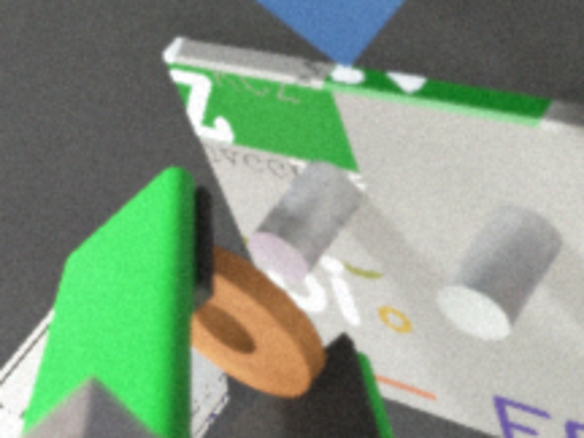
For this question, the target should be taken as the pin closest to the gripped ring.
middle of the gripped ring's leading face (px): (241, 306)
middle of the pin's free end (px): (278, 257)
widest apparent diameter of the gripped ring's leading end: 200 px
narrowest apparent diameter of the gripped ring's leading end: 77 px
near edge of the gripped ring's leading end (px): (266, 273)
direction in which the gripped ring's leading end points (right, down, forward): [0.61, -0.70, 0.38]
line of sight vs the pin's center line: 62 degrees
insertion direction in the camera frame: [0.59, -0.69, 0.42]
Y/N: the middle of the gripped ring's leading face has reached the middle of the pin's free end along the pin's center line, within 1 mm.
no
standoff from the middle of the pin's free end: 9 mm
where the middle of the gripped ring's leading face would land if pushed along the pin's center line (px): (278, 257)
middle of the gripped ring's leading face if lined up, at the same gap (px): (241, 305)
